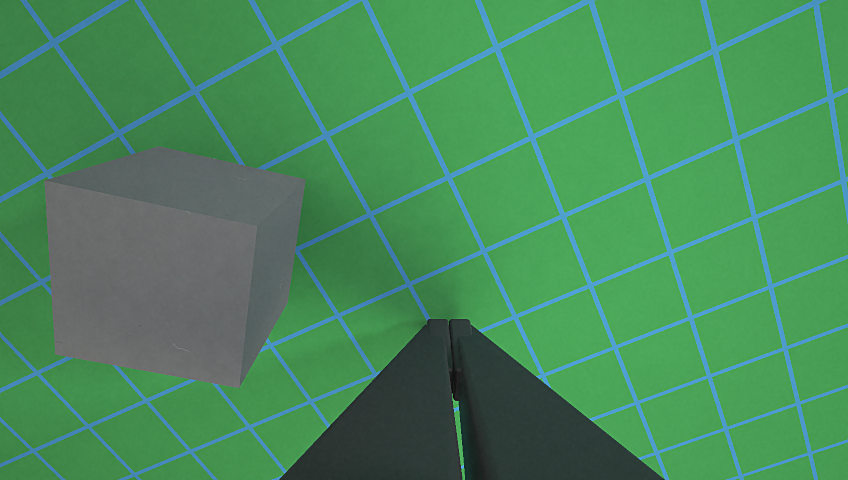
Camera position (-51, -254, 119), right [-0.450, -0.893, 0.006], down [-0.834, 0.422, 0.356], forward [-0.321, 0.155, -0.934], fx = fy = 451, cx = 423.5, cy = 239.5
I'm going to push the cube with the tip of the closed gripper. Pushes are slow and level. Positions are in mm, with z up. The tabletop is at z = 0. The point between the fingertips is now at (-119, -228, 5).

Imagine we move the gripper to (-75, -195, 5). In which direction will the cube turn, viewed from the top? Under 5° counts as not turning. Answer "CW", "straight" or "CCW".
straight
